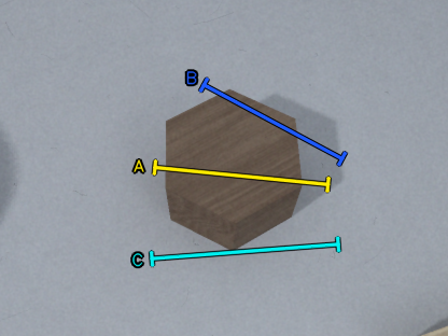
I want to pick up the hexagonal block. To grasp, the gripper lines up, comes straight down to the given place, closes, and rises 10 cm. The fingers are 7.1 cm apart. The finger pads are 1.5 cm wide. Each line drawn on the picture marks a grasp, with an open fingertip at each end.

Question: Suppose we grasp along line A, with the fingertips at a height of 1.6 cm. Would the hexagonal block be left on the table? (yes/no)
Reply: no
